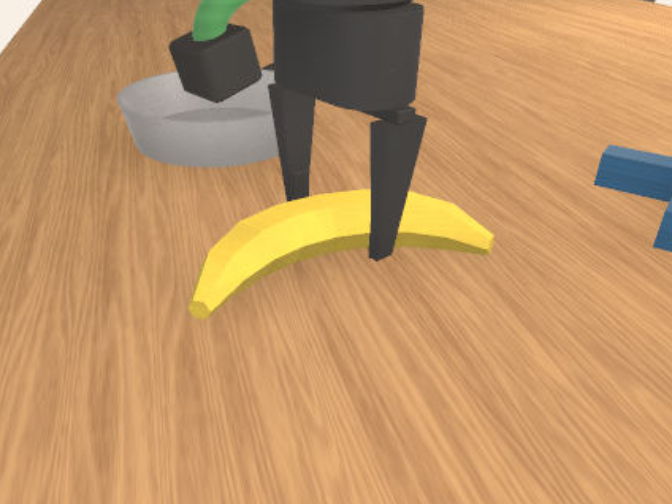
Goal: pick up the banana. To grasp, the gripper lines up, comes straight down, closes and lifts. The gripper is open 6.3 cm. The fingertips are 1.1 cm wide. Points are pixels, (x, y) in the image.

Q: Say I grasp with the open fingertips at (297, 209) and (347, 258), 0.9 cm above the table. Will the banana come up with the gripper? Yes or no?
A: Yes
